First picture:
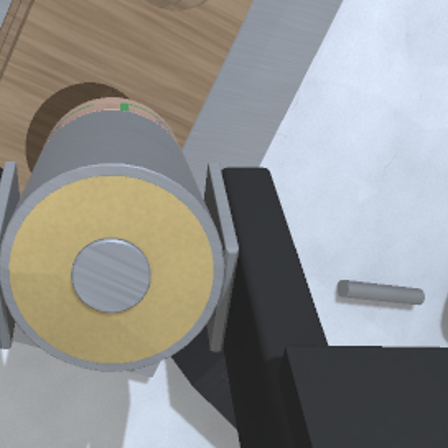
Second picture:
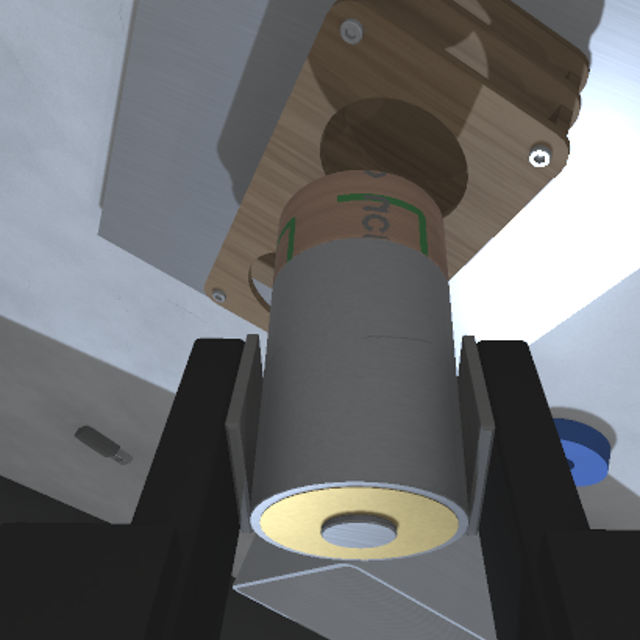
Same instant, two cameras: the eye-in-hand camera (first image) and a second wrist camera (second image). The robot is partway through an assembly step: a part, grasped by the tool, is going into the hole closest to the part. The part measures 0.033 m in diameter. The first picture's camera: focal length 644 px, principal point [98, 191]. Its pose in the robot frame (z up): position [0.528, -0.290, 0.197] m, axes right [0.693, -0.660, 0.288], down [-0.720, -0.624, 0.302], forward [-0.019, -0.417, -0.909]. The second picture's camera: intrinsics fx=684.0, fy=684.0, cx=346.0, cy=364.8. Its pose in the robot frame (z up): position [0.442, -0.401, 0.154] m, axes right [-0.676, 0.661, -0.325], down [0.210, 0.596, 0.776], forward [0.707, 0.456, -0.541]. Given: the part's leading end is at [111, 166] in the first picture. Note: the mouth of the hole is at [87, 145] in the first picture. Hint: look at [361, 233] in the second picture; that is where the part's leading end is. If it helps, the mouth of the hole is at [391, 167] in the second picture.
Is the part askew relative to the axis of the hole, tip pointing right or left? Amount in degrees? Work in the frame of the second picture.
Left, 18°
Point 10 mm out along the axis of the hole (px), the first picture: [98, 154]
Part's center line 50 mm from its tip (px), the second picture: [359, 461]
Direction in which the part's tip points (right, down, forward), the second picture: [0.02, -0.83, 0.56]
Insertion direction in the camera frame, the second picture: [0.33, -0.78, 0.54]
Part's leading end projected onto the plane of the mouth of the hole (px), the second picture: [391, 167]
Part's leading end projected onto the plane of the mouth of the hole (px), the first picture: [87, 145]
